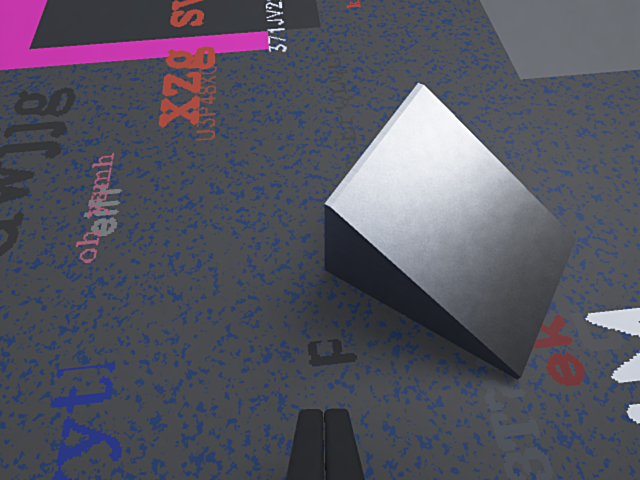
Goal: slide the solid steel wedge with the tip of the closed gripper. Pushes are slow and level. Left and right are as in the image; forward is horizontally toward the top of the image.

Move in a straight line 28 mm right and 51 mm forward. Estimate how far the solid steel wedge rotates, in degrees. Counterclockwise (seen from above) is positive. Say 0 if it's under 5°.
0

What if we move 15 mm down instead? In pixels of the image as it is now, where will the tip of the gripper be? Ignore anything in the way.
(324, 453)

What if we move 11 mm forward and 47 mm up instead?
(325, 337)

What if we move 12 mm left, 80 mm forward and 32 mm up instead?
(278, 103)

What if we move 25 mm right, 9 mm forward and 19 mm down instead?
(412, 418)
